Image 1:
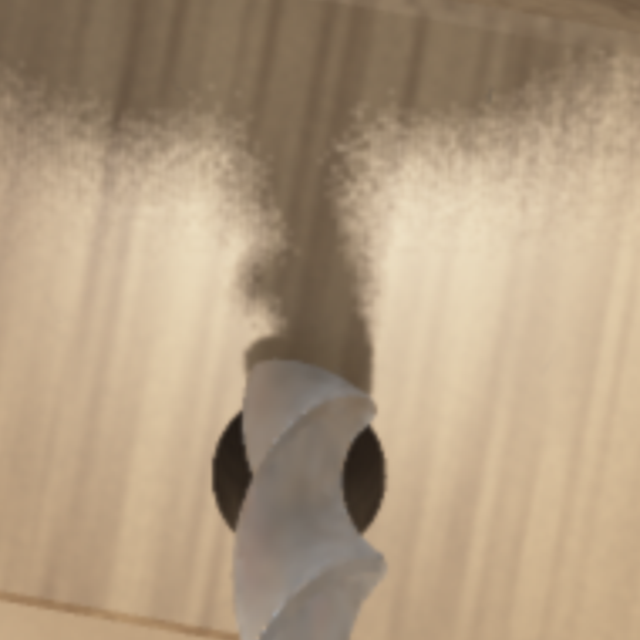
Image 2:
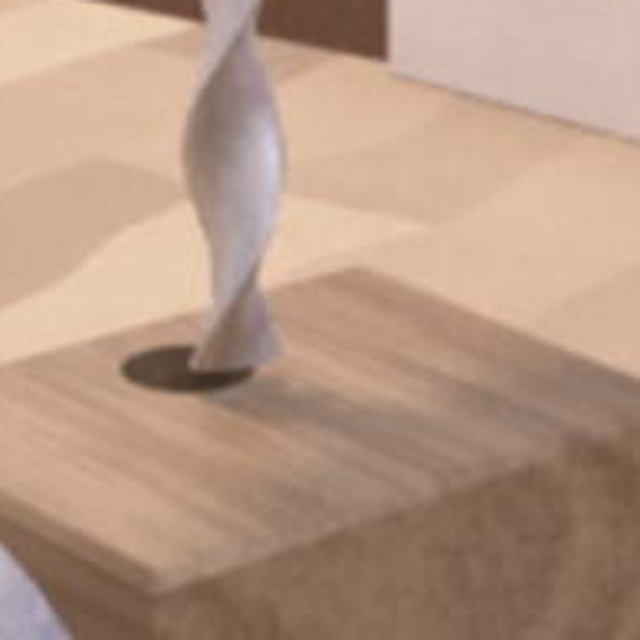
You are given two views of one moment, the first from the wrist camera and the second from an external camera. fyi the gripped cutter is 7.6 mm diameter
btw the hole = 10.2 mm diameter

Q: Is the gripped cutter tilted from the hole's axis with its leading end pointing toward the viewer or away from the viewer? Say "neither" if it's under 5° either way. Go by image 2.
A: neither
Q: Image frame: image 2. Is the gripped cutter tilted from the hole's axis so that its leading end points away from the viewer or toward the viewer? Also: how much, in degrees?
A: 0°
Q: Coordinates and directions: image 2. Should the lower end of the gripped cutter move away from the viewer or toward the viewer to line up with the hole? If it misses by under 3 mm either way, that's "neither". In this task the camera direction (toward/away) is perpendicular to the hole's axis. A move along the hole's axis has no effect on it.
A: Away
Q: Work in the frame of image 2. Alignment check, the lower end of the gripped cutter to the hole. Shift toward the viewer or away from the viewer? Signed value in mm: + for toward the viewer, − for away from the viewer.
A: -4
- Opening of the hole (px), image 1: [299, 474]
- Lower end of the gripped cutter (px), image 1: [309, 395]
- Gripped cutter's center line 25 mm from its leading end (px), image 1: [309, 605]
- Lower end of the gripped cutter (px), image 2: [237, 359]
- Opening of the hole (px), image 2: [188, 368]
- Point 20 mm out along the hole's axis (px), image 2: [181, 117]
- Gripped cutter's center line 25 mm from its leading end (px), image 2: [230, 37]
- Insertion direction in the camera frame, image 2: [-0.06, 0.91, 0.41]
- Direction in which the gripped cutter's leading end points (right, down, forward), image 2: [-0.06, 0.91, 0.41]
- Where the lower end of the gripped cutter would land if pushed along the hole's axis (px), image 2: [237, 388]
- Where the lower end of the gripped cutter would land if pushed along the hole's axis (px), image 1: [309, 379]
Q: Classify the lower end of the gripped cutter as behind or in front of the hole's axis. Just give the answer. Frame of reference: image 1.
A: In front
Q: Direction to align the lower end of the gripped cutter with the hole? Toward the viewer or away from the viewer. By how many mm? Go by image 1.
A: Away, 6 mm
